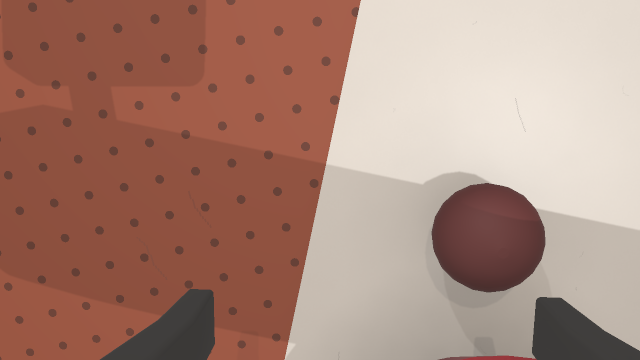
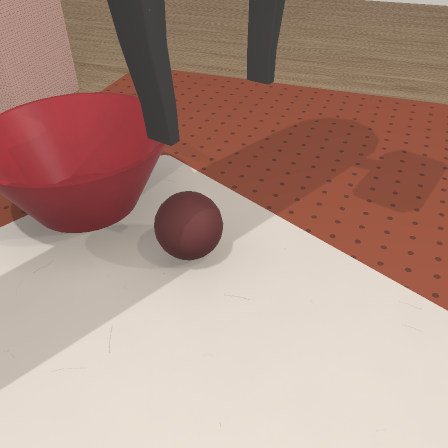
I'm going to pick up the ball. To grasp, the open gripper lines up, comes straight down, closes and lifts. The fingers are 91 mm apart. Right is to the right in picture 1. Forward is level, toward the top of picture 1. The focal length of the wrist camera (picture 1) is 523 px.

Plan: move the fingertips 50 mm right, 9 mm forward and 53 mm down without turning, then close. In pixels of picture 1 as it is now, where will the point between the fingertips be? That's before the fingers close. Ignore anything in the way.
[496, 243]

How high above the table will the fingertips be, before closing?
24 mm

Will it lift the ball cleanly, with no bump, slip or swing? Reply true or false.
true

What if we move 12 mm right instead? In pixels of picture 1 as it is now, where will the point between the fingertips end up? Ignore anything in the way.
[415, 323]

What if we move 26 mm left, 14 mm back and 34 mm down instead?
[292, 317]

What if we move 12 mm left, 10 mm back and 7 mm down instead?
[330, 343]

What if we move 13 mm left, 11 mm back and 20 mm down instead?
[329, 328]

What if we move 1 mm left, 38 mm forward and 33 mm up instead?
[378, 219]

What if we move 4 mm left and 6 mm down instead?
[357, 313]

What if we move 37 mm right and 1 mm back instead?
[503, 326]

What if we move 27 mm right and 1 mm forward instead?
[466, 321]
